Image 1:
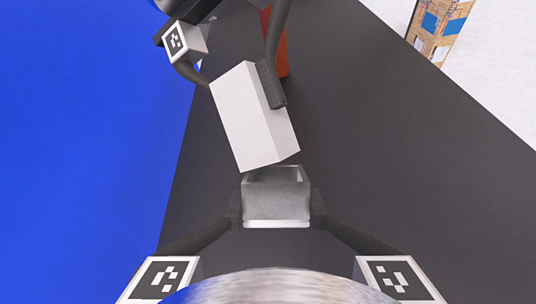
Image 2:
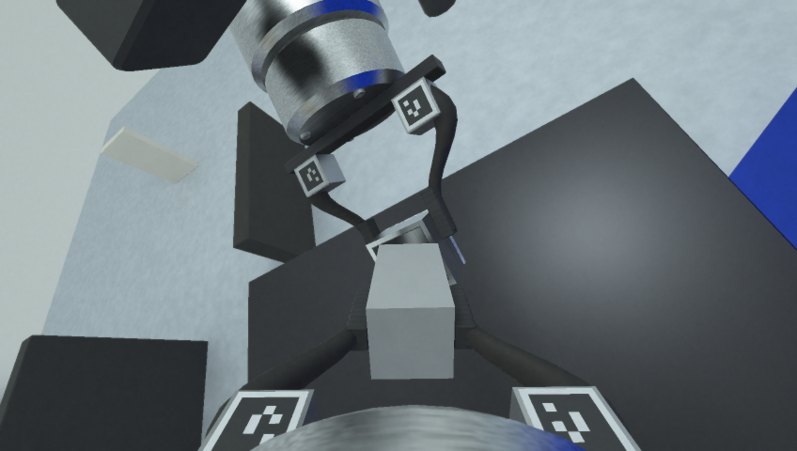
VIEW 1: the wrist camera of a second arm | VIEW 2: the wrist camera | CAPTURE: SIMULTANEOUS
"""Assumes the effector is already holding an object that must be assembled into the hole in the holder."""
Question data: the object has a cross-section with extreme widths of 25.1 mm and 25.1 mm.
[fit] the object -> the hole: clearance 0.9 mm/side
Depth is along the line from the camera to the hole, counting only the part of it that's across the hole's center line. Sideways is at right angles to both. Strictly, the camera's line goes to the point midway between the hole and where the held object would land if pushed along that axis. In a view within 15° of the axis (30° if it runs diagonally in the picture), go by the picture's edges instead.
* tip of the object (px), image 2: (409, 270)
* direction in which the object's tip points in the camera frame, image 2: [0.02, -0.32, 0.95]
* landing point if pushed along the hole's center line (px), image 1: (271, 172)

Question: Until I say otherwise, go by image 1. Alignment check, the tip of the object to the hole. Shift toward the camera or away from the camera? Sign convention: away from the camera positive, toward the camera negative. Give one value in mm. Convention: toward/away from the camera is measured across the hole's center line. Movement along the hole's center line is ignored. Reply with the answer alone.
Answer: -1.1
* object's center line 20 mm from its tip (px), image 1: (259, 126)
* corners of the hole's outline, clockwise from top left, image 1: (252, 166), (297, 165), (303, 181), (247, 181)
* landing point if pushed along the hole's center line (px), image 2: (413, 264)
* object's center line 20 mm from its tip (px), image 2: (409, 294)
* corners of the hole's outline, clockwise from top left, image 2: (372, 248), (419, 227), (448, 279), (399, 296)
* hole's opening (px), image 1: (275, 172)
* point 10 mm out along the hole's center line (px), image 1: (274, 154)
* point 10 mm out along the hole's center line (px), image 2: (401, 273)

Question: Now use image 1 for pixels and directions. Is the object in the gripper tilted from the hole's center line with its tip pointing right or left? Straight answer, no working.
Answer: right

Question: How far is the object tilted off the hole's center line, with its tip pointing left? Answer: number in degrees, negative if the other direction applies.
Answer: -18.2
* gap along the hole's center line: 6.2 mm

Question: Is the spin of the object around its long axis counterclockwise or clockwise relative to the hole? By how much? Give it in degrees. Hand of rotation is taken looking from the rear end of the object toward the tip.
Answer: 28.7° clockwise

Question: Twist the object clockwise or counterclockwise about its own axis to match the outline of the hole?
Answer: counterclockwise
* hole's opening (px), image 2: (409, 263)

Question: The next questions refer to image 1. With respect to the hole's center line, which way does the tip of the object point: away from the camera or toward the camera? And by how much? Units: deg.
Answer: 9.5° toward

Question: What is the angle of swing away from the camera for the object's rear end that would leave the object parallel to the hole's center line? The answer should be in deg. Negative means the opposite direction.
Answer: -9.5
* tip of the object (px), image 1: (271, 161)
